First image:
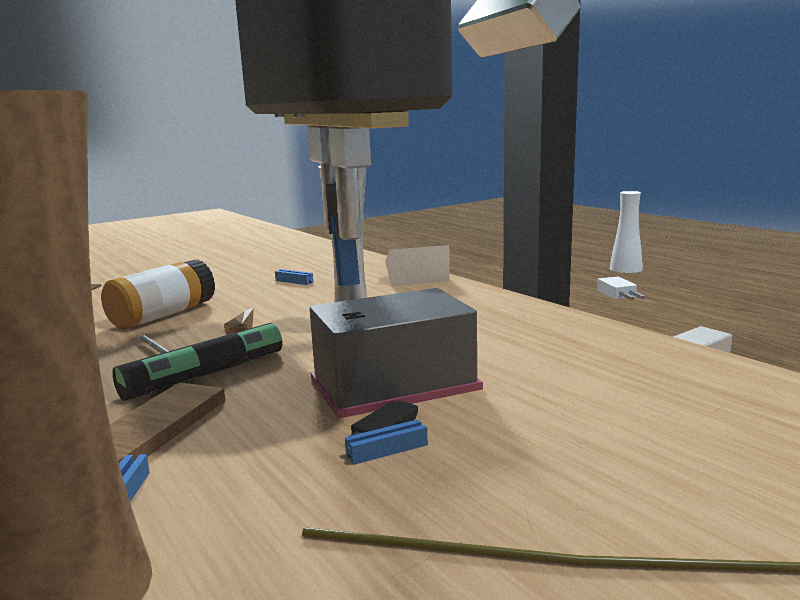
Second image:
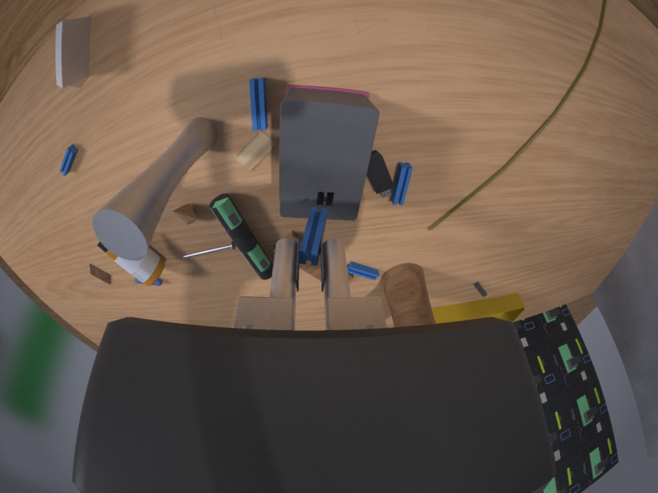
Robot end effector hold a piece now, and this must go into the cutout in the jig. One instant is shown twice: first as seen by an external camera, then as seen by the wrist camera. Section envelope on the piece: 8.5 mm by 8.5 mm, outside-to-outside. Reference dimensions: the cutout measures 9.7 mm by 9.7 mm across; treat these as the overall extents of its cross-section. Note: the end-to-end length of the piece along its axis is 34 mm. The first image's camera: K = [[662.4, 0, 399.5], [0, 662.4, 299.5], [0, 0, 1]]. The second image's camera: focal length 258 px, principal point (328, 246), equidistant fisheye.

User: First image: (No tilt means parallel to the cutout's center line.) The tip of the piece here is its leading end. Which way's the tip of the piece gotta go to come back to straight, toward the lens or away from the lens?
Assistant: Away
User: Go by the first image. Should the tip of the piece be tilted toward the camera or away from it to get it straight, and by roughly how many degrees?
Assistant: Away from the camera, 9°
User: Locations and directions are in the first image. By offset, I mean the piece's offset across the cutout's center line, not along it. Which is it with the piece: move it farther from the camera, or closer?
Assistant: Move it closer to the camera, 3.7 mm.
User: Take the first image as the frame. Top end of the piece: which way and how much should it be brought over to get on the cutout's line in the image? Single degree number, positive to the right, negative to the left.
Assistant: 2°
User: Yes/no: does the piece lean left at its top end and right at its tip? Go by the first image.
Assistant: yes
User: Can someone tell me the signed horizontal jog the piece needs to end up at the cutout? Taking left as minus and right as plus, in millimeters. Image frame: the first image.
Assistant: +1.2 mm
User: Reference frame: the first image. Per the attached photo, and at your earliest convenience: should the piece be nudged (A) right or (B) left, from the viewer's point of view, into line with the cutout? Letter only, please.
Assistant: A
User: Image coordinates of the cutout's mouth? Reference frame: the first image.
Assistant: (353, 315)
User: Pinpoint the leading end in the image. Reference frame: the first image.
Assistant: (349, 284)
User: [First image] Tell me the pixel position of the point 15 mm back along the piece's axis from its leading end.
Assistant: (345, 254)
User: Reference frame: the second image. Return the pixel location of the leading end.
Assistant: (319, 213)
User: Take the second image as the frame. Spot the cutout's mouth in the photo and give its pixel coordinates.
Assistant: (325, 198)
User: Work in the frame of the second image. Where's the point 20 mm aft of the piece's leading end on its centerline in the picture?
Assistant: (313, 237)
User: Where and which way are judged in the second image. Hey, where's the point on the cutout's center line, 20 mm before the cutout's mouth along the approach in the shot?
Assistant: (326, 219)
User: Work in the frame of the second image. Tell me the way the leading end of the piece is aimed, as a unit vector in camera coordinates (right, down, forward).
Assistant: [0.12, -0.69, 0.71]
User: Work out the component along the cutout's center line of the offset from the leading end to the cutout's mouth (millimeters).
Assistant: 15.0
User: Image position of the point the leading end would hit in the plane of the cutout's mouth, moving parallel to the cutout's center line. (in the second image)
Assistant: (318, 198)
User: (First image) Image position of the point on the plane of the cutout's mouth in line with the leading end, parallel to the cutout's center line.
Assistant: (350, 313)
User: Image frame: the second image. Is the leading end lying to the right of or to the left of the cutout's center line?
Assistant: Left
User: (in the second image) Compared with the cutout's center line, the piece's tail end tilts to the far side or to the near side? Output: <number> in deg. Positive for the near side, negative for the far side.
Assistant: 2
